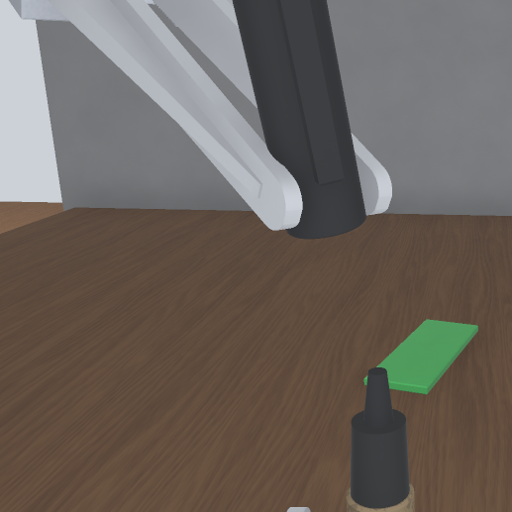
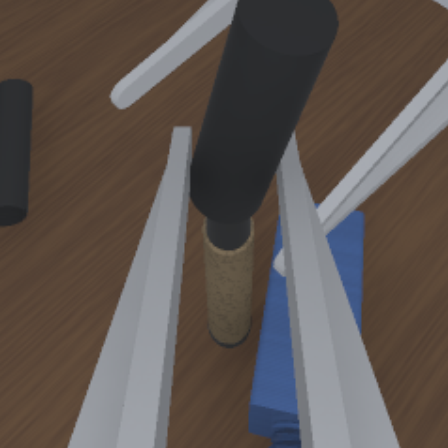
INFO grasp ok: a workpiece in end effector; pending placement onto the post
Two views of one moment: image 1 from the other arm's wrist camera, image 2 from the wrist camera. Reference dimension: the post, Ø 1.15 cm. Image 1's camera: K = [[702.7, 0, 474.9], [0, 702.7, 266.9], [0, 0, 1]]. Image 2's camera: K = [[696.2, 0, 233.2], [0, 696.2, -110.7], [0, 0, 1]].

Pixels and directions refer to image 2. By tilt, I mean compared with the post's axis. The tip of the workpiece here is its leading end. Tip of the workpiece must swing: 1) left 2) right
2
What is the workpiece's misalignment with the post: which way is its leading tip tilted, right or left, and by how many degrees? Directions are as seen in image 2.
Left, 11 degrees
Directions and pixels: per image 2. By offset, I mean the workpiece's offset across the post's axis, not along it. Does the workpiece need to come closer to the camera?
No.
